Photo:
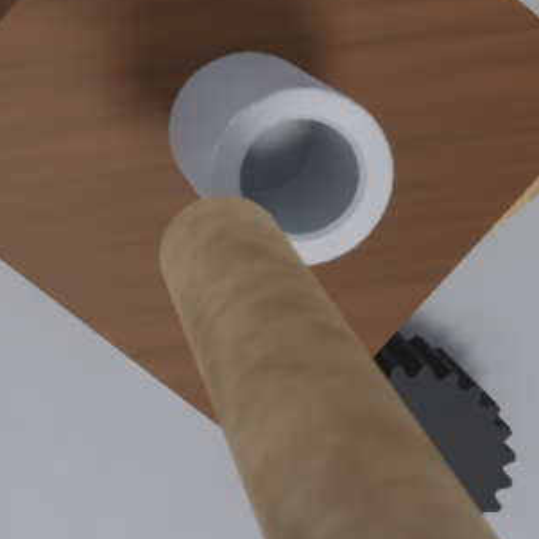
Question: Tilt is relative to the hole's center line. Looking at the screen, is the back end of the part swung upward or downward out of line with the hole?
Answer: downward
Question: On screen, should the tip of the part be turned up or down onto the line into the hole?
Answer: down
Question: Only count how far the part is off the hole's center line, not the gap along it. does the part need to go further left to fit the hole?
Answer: no
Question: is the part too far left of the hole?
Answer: yes
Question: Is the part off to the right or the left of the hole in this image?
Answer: The left
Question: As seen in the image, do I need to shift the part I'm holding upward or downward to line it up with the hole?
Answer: upward
